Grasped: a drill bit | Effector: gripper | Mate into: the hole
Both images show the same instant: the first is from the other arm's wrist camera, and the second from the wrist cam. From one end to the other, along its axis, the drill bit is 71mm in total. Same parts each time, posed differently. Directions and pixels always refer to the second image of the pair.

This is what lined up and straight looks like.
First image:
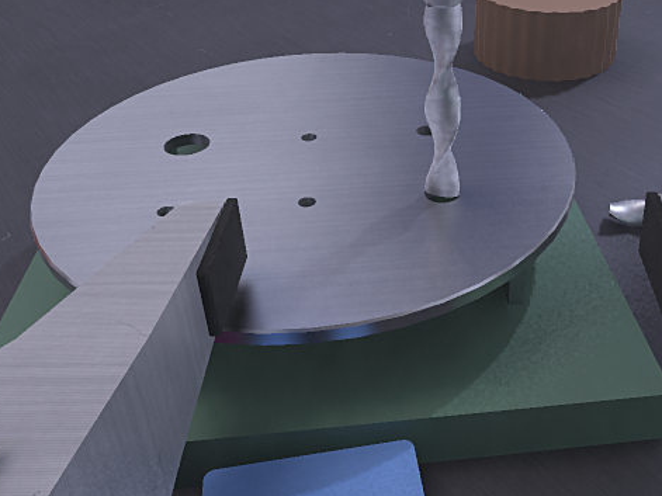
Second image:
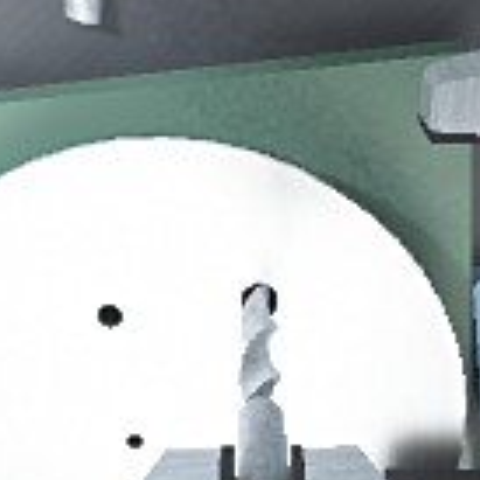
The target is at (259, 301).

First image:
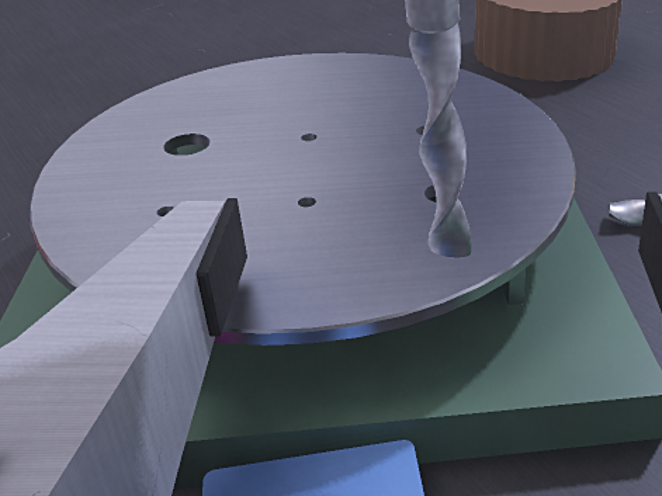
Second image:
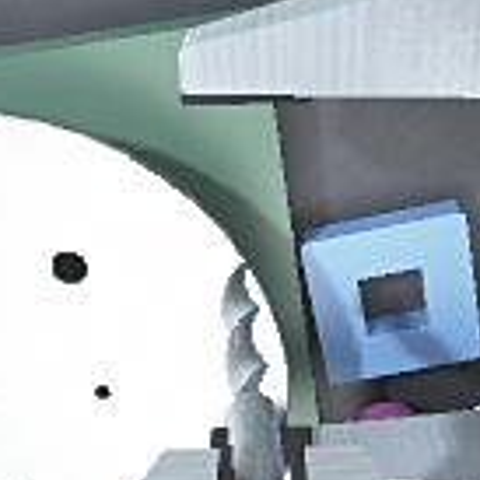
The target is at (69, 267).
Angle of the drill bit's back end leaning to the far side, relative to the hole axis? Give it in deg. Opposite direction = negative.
2
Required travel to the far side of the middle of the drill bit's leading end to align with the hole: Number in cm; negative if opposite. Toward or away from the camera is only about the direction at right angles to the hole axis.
1.1
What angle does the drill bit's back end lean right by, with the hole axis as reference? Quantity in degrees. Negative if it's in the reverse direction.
5
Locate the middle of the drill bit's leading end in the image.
(237, 279)
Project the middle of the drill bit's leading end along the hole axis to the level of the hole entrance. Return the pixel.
(239, 259)
